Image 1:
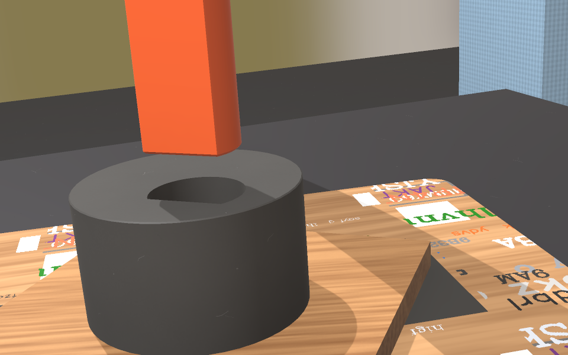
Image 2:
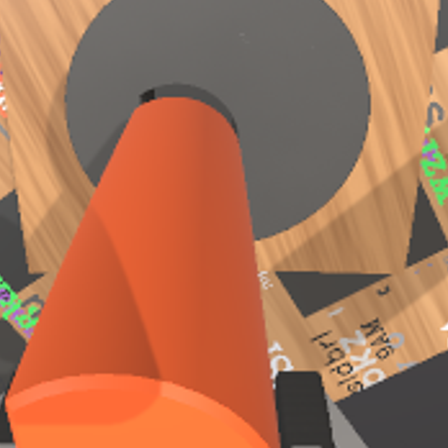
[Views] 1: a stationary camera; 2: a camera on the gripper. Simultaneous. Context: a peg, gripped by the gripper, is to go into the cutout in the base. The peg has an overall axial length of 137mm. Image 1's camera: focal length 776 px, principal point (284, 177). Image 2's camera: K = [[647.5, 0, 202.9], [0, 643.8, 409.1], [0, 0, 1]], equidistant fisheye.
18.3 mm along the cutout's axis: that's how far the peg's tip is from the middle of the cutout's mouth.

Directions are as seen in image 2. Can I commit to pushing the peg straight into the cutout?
Yes. It's lined up and straight, so push it straight in.
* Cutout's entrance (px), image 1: (196, 191)
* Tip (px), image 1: (192, 148)
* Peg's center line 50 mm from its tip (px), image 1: (179, 20)
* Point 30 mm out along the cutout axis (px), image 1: (189, 119)
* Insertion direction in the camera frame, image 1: [0.06, 0.95, 0.30]
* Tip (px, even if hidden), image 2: (175, 158)
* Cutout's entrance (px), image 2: (177, 142)
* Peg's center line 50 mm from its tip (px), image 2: (164, 221)
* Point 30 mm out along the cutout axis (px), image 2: (171, 170)
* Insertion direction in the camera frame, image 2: [0.02, -0.63, 0.77]
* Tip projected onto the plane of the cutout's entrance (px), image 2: (178, 142)
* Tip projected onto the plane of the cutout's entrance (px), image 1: (197, 191)

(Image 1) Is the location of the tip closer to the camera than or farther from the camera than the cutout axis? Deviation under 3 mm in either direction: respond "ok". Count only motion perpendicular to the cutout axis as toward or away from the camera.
ok
